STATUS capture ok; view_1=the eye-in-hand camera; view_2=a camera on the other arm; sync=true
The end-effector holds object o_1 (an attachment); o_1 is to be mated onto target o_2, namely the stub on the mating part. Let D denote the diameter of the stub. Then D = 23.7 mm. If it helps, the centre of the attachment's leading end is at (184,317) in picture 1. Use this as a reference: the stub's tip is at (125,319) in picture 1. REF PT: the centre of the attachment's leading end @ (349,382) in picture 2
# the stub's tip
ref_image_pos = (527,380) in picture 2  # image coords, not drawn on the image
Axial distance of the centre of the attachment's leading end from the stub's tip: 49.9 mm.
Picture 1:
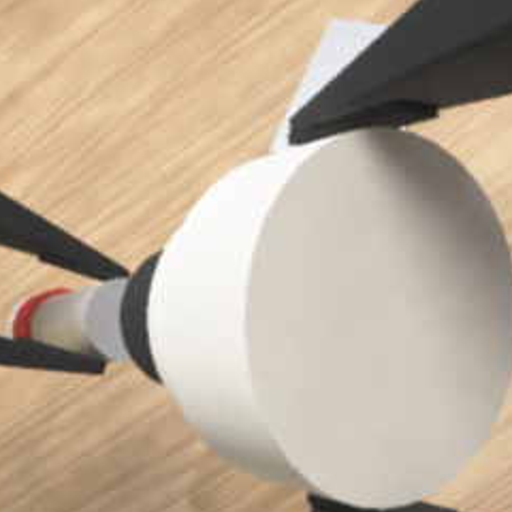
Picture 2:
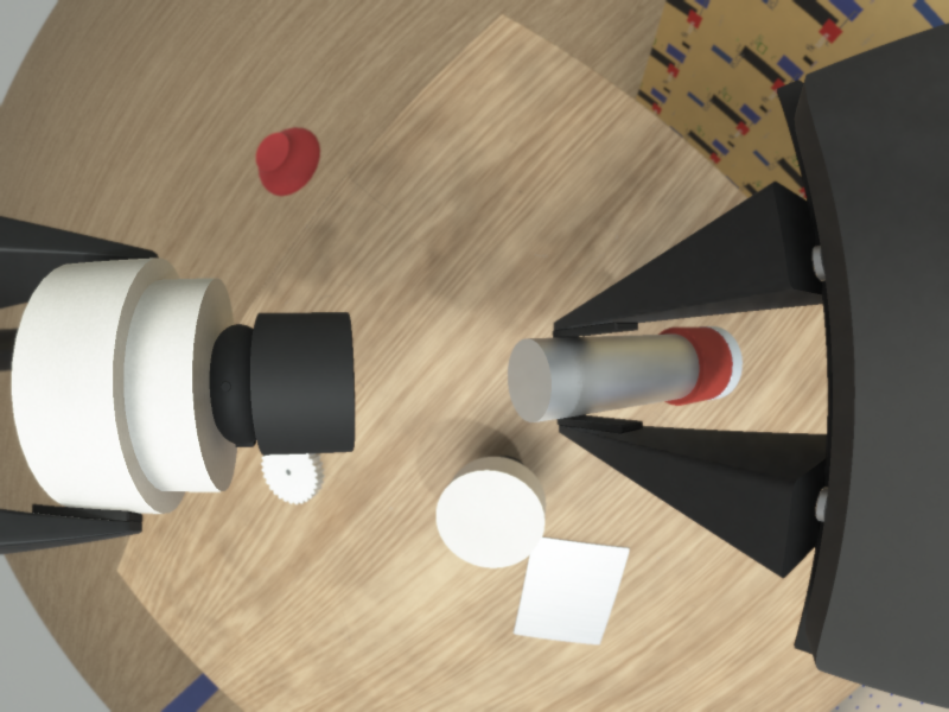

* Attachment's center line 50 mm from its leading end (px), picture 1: (326,317)
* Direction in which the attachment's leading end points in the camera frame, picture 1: [-0.44, 0.04, 0.90]
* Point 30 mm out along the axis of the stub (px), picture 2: (425,389)
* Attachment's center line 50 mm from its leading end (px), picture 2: (144,385)
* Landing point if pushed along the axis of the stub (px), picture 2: (534,369)
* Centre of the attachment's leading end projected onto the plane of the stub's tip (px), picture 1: (109,326)
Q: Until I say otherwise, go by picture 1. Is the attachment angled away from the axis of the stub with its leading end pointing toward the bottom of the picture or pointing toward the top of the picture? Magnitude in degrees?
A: Up, 4 degrees
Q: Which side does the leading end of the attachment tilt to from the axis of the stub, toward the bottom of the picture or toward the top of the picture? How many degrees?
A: Up, 4 degrees
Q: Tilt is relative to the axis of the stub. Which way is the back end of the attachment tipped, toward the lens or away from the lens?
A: Away from the lens
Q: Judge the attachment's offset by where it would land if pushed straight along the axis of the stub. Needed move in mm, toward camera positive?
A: -4.8 mm
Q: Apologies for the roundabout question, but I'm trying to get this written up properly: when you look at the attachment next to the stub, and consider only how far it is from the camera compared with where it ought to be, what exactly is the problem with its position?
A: It's too close to the camera
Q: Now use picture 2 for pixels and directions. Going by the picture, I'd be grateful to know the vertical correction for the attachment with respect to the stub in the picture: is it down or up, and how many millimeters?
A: Down, 3.0 mm
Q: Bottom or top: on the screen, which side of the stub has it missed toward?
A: top
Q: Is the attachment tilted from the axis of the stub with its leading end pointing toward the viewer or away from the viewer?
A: Toward
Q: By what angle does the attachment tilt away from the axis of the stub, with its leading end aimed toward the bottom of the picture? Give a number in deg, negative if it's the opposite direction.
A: 2
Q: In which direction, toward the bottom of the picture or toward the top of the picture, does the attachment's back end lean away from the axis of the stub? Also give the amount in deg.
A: Up, 2 degrees
